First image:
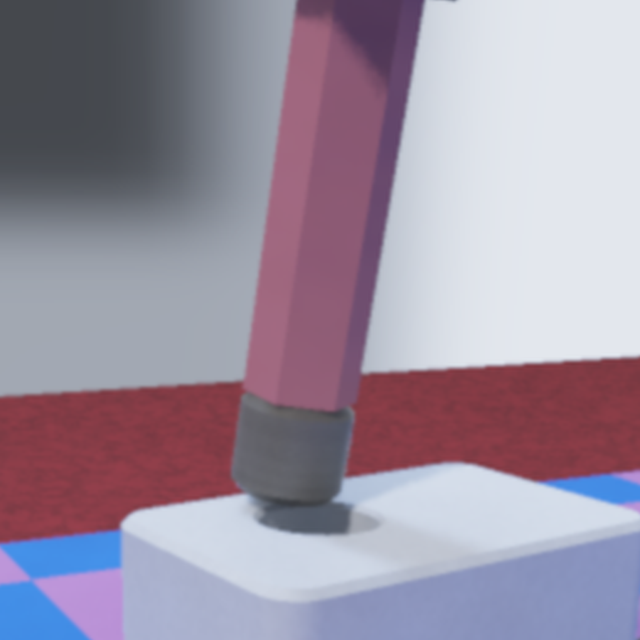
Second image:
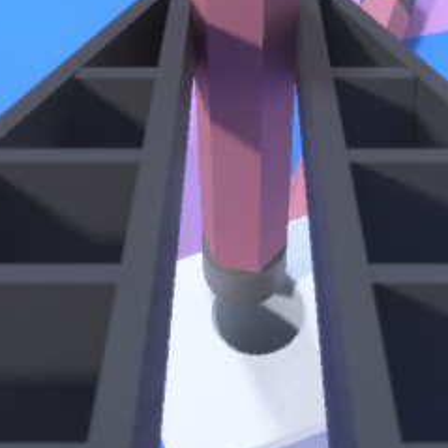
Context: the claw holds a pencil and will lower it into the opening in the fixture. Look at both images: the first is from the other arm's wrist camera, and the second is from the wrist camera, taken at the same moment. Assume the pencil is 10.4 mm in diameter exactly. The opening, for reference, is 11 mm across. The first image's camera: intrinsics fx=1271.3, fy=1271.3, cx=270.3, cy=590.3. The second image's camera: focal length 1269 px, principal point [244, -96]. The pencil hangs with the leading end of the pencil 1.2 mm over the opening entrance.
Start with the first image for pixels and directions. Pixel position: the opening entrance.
[319, 517]
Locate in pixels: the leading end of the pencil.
[284, 491]
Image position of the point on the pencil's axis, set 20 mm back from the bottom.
[318, 274]
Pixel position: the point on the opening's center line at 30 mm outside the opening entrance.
[329, 165]
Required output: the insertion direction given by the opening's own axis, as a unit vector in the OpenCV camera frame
[-0.02, 0.95, 0.32]
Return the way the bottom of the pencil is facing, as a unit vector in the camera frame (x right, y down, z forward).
[-0.14, 0.92, 0.37]
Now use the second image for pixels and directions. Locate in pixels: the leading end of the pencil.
[244, 270]
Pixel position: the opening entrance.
[259, 310]
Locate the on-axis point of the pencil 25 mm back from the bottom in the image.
[244, 165]
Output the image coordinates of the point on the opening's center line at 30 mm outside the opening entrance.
[232, 163]
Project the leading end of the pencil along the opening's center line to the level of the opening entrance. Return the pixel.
[245, 275]
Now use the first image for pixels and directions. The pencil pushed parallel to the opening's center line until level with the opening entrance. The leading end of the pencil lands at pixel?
[284, 504]
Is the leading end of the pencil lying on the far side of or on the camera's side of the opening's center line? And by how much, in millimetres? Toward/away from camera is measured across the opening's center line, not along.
4.2 mm to the far side
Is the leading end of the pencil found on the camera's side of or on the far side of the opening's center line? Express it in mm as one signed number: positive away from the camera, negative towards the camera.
4.2
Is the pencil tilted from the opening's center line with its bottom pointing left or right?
Left
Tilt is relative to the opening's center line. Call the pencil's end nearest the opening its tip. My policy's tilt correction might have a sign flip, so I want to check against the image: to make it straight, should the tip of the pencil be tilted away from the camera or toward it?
The tip should be tilted toward the camera.
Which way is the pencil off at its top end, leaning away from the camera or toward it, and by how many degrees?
Toward the camera, 3.3°
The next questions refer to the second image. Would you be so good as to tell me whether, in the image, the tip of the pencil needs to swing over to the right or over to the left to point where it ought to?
It needs to swing 5.0° over to the right.
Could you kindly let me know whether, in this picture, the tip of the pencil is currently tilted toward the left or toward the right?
The tip is tilted toward the left.
